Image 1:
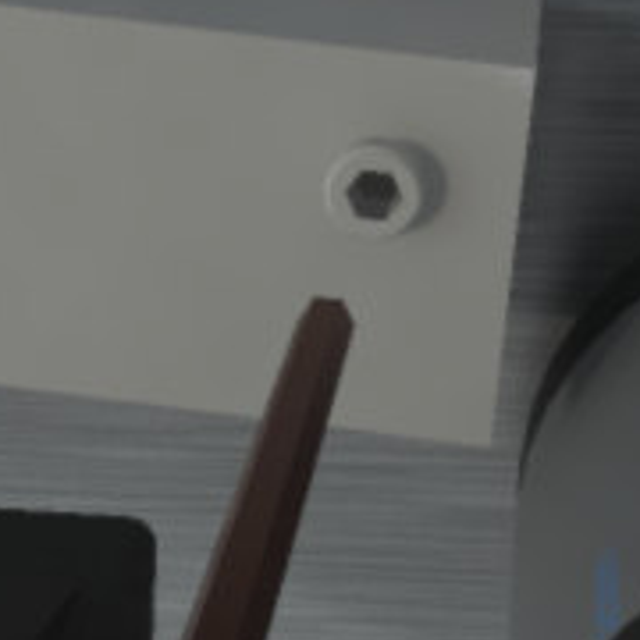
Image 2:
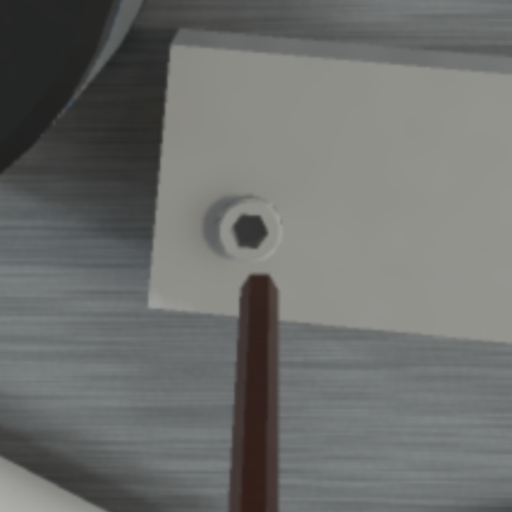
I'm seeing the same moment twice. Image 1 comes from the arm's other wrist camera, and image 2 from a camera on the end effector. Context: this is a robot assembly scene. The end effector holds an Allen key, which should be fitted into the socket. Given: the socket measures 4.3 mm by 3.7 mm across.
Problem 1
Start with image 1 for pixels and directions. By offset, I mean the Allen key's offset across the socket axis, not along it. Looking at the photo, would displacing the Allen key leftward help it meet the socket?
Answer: No

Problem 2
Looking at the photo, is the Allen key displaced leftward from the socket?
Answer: Yes

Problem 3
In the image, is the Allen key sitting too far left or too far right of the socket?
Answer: Left

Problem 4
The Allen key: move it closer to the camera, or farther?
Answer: Farther

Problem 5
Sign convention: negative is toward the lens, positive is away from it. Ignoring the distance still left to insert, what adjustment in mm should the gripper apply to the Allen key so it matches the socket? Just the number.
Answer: 0.7

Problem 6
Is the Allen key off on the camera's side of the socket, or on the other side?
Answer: the camera's side

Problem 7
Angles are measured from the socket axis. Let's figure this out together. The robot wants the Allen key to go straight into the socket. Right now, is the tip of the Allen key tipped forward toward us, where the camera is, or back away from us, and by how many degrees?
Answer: Back away from us, 9 degrees.

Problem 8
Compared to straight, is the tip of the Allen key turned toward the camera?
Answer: No
